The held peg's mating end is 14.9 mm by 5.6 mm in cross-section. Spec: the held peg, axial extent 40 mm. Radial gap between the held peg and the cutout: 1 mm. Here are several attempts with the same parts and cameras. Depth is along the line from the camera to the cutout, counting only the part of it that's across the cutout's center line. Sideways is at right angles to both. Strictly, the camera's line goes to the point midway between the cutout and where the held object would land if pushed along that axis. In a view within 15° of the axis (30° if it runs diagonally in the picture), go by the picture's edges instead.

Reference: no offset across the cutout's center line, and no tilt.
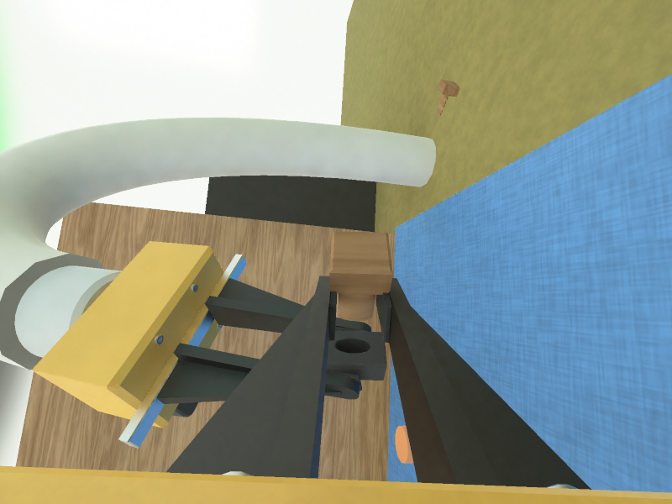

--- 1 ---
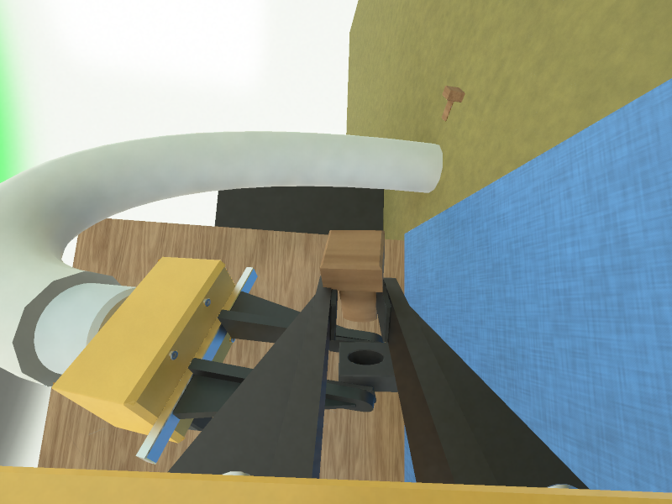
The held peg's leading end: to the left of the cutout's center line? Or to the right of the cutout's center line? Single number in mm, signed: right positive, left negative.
-3
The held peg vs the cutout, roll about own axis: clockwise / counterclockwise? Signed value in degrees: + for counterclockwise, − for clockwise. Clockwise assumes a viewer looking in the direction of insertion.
-7
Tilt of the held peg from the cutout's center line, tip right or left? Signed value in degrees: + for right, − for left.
4
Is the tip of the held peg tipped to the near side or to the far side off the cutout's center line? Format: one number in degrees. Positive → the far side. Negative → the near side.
-2
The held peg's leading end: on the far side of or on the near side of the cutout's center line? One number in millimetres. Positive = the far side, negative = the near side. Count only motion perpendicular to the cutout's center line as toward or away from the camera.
3
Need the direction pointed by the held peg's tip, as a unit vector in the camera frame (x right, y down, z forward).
[0.10, 0.75, 0.65]

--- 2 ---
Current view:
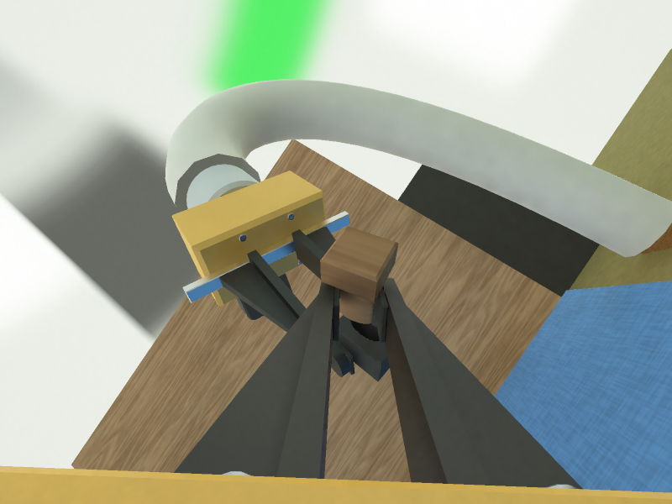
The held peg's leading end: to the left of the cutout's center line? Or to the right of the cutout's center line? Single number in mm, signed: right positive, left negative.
-5
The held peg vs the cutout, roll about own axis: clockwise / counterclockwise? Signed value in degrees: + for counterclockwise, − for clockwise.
15
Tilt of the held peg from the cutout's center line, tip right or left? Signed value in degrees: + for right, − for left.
0
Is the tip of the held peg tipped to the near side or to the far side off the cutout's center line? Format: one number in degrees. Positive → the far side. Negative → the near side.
0
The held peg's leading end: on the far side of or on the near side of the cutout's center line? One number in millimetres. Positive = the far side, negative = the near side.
-2
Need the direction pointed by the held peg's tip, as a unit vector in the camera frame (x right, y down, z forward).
[-0.01, 0.72, 0.70]

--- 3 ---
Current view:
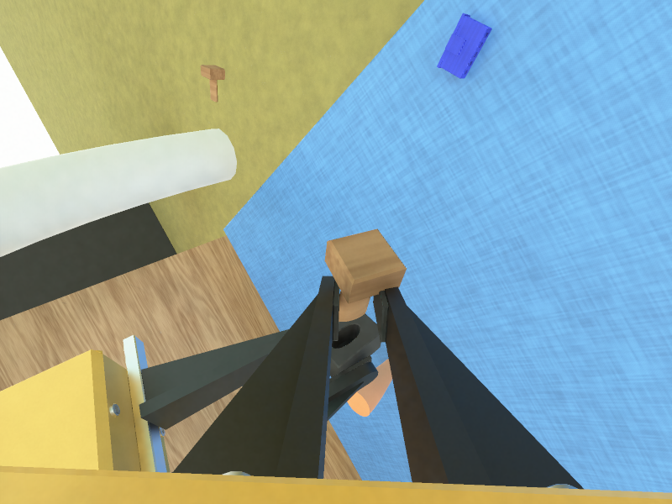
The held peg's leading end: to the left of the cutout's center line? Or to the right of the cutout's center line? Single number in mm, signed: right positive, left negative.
1
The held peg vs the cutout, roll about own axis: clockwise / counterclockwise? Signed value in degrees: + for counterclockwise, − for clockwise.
-17
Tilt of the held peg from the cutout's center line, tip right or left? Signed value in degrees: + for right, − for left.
-4
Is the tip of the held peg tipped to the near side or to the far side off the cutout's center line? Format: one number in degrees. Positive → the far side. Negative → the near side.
1
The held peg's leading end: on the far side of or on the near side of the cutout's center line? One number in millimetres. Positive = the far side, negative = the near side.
2
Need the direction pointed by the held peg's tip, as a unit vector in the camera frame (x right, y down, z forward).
[-0.10, 0.68, 0.73]

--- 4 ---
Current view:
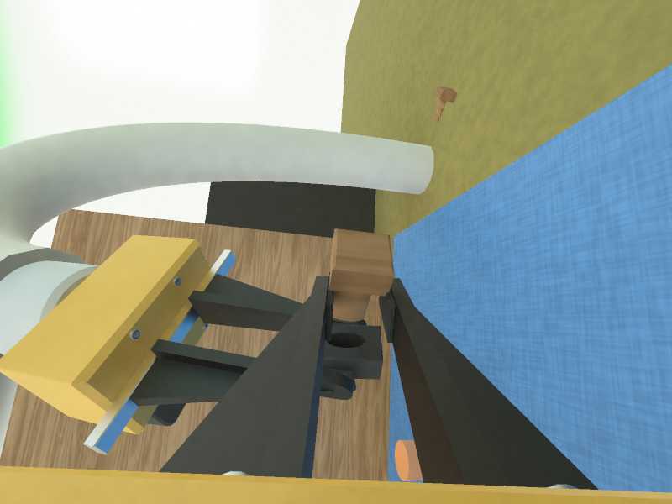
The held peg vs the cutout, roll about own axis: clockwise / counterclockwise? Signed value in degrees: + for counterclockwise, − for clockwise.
0
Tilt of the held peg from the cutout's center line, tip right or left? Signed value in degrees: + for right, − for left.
-6
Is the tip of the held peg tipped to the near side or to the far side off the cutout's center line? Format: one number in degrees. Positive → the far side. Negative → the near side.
2
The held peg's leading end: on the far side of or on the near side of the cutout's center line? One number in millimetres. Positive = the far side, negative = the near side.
5
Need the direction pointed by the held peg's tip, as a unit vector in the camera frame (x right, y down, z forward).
[-0.12, 0.72, 0.68]

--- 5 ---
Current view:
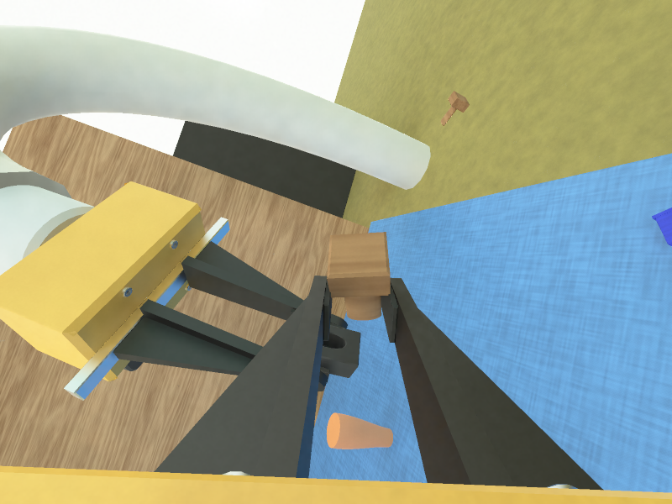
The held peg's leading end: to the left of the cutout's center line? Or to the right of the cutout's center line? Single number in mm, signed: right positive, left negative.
8
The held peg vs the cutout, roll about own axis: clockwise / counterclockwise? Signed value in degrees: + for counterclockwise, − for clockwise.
5
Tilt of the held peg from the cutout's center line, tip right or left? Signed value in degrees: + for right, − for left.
20
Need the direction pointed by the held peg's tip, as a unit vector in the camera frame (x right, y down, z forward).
[0.12, 0.69, 0.72]

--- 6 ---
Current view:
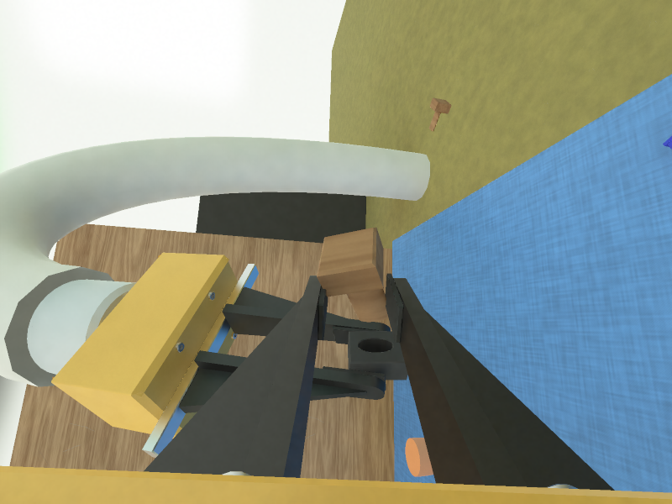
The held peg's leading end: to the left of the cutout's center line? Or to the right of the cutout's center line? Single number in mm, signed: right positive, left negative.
-2
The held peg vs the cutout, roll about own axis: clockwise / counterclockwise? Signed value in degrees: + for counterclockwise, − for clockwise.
-7
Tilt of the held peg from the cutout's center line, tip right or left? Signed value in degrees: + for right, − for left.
19
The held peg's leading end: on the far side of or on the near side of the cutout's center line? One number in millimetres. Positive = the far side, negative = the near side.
-4
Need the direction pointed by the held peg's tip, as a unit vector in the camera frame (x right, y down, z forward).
[0.32, 0.72, 0.61]
